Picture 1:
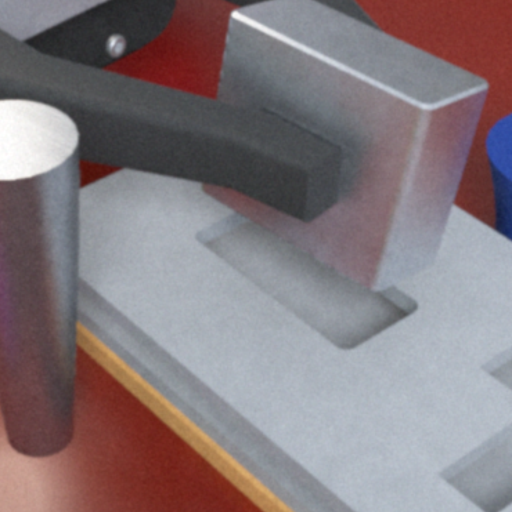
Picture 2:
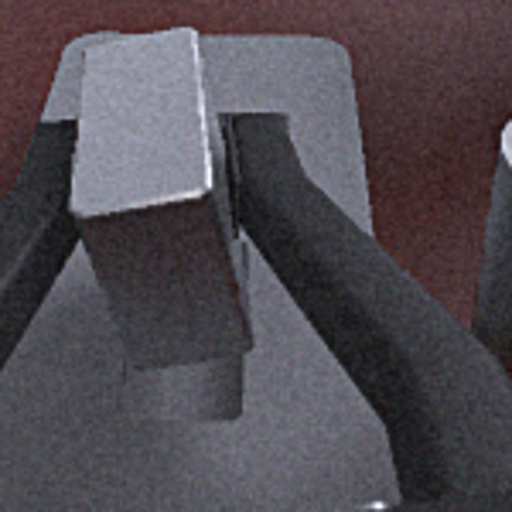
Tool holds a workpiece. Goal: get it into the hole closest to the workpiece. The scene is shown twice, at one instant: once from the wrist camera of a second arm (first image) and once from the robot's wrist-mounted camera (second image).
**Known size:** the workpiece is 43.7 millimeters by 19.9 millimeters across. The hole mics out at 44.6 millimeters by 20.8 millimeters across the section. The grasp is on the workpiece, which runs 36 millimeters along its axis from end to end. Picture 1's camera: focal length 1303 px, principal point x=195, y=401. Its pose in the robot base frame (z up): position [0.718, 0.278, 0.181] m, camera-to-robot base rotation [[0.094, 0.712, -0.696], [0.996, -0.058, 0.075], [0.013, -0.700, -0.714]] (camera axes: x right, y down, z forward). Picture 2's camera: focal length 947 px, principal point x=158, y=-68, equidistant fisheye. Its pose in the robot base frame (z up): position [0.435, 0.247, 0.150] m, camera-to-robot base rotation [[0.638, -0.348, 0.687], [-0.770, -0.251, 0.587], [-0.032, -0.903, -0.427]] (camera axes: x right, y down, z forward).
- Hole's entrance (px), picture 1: x=303, y=269
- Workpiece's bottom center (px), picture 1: x=315, y=226
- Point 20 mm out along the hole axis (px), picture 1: x=311, y=186
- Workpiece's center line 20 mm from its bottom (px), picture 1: x=338, y=129
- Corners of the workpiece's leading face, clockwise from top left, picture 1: x=200, y=191, x=262, y=166, x=434, y=262, x=375, y=293
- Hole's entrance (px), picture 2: x=188, y=321
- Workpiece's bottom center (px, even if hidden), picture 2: x=187, y=269
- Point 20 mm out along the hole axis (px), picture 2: x=186, y=244
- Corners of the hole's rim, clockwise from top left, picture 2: x=143, y=236, x=248, y=239, x=242, y=422, x=115, y=416
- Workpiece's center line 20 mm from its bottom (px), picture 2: x=161, y=186
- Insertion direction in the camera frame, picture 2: [0.03, 0.90, 0.43]
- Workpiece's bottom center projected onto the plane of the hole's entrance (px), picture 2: x=188, y=313
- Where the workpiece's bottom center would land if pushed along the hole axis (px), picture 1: x=310, y=274

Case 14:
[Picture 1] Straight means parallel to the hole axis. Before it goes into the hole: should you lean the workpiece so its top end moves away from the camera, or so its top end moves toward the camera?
toward

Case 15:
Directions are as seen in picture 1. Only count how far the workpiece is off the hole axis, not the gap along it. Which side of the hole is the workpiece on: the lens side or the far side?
the lens side

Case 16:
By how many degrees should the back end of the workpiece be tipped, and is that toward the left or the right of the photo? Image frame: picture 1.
7°, toward the left.

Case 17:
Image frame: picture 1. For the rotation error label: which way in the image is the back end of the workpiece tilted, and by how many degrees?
Right, 7°

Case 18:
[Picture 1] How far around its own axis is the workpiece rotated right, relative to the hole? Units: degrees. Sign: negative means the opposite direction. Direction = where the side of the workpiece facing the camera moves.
7

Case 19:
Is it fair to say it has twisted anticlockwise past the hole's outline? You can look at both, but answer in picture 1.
Yes

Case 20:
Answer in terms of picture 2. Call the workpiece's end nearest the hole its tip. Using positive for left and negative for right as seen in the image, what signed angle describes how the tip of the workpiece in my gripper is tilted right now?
-11°

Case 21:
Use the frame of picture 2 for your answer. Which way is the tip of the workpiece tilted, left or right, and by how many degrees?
Right, 11 degrees
